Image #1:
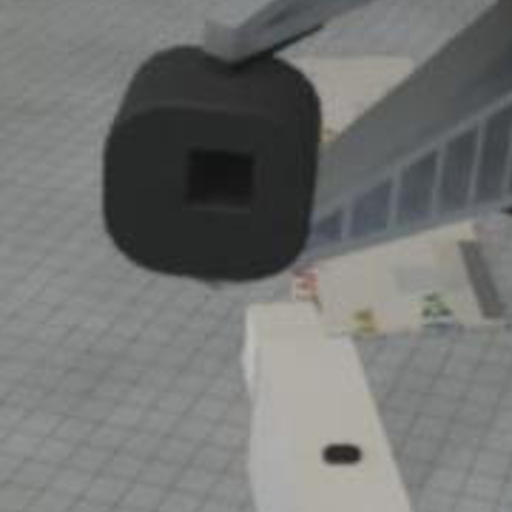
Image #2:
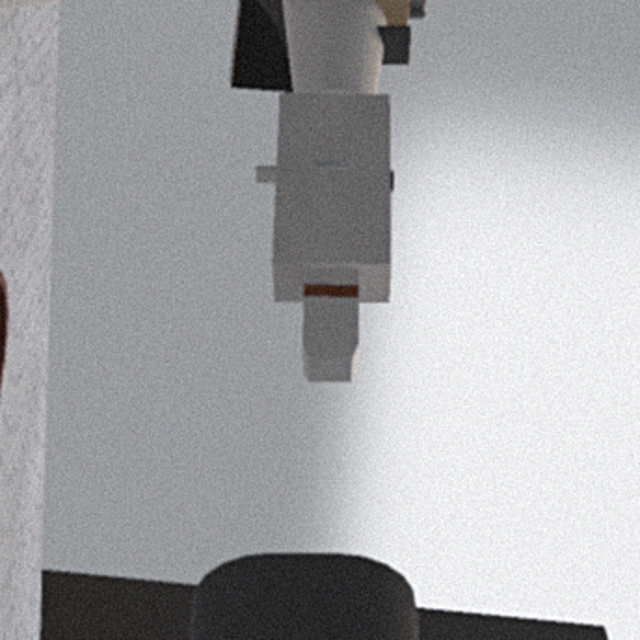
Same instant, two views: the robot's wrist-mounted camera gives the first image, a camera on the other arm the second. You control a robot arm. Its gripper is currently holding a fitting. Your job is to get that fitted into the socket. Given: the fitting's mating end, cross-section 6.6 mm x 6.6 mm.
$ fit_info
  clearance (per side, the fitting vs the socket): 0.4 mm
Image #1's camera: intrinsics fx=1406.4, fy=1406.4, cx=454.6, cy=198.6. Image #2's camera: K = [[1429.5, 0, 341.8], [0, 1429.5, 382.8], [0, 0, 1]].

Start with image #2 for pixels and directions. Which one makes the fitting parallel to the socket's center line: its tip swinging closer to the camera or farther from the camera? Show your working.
Tip at (330, 370)
50 mm back along its center line: (335, 64)
If it were straight, that would be at (327, 132)
The difference has a component of 74.0 px closer to the camera
At about 6.16 px/mm, that's 74.0 / 6.16 = 12.0 mm
Its tail end leans asin(12.0 / 50) = 14° that way, so its tip points farther from the camera
Answer: closer
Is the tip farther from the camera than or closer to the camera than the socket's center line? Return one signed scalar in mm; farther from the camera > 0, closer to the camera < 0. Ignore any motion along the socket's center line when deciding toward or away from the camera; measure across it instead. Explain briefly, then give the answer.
Image #2: tip at (330, 370), socket at (325, 613)
Image #1: tip at (276, 324), socket at (220, 181)
Let g be the gap along the axis, d the offset away from image #2's camera, and s the offset to the right in image #2
s ≈ 0.8 mm
In image #2 it looks 28.3 mm out along the axis: 0.8 g - 0.61 d = 28.3
In image #1 it looks 8.8 mm across the axis (right is positive): -0.99 d - 0.15 s = 8.8
Solving: g = 28.5 mm, d = -9.0 mm
Answer: -9.0
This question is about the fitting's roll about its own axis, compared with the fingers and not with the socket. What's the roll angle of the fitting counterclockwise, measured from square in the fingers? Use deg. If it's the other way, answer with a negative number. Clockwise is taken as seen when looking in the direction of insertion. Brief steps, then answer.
Across its tip, its midline runs from (309, 370) to (351, 370)
Square in the fingers, that would run from (309, 368) to (351, 372)
So it's rolled about 8° clockwise
Answer: -8
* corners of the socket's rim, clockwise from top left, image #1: (190, 150), (254, 156), (250, 211), (187, 205)
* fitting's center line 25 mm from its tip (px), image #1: (322, 491)
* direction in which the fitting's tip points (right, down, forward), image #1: [-0.26, -0.49, 0.83]
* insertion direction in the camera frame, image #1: [-0.02, -0.49, 0.87]
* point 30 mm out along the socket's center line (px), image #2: (324, 416)
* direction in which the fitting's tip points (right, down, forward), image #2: [-0.01, 0.84, -0.54]
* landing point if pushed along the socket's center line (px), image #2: (332, 559)
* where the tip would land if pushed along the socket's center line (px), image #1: (298, 184)
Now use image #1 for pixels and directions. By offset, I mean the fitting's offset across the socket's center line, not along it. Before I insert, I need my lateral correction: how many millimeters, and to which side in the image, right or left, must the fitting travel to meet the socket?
8.9 mm, left
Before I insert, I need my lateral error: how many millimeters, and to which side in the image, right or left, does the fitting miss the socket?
8.9 mm, right
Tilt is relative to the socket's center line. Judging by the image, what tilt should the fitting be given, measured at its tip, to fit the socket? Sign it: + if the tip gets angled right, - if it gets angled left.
14°
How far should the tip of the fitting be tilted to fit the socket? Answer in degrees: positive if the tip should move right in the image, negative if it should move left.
+14°
